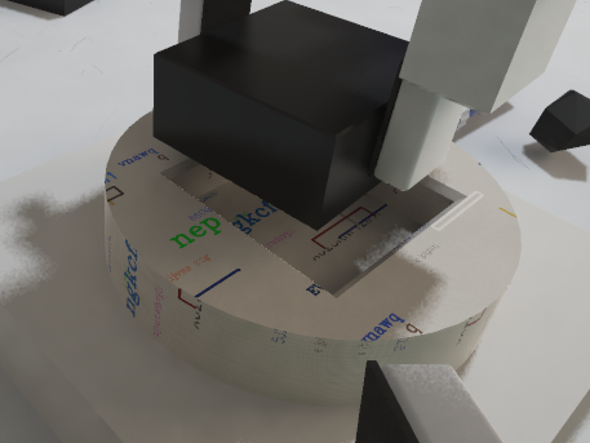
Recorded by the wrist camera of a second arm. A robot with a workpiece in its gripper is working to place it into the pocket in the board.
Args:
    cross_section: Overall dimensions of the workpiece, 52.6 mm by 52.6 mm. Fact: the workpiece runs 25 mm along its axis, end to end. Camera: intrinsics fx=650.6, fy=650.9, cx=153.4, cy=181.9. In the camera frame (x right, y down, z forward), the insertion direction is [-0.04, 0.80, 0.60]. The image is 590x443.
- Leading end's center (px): (292, 141)
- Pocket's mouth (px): (312, 184)
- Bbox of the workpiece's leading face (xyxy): [156, 77, 429, 230]
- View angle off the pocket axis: 55°
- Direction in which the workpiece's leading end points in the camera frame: [-0.01, 0.80, 0.60]
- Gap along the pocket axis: 8 mm
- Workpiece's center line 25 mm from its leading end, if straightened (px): (309, 55)
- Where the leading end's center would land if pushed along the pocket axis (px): (287, 165)

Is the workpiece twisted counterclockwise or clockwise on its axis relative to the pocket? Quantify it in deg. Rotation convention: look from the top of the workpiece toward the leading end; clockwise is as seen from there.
Counterclockwise, 3°

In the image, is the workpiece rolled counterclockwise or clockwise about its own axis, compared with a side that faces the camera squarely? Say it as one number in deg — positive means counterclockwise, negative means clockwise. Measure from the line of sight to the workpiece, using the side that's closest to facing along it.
-32

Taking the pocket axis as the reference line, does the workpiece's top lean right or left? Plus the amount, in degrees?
Left, 2°

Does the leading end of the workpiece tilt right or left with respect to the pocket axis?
Right

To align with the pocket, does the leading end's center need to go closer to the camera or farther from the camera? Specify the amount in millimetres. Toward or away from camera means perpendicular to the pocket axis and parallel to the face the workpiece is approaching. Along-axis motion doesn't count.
Closer, 6 mm

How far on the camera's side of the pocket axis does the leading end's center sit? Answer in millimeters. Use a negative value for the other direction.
-6
